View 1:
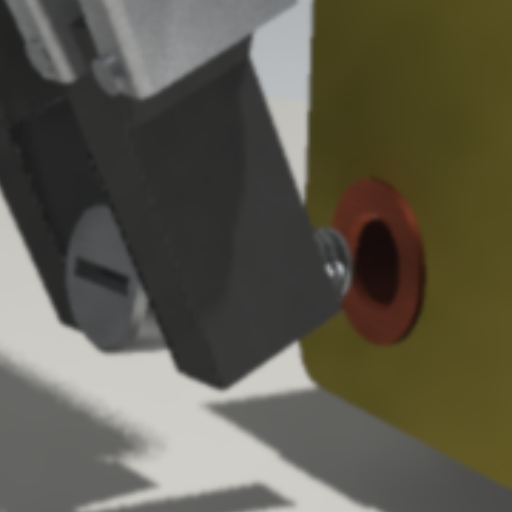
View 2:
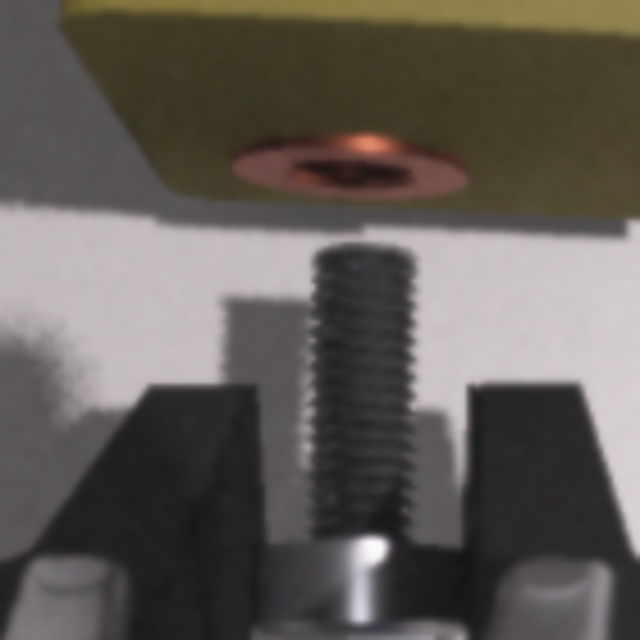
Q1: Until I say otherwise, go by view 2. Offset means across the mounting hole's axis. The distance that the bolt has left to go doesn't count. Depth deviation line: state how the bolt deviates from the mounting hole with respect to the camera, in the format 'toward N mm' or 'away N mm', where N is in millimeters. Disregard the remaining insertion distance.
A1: toward 1 mm
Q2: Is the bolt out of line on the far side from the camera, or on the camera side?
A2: On the camera side, 1 mm.
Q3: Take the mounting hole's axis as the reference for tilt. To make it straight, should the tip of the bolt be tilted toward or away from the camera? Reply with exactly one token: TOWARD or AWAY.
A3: TOWARD
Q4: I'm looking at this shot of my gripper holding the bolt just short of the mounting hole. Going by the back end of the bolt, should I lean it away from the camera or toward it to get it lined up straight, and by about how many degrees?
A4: Away from the camera, 5.0°
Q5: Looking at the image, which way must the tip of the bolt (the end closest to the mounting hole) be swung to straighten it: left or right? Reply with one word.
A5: right
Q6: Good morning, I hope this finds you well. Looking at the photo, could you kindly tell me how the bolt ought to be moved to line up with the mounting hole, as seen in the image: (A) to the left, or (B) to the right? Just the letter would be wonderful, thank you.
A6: A
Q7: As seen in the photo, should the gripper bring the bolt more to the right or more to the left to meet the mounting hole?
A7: It should bring it more to the left.
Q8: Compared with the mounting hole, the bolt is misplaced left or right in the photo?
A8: Right
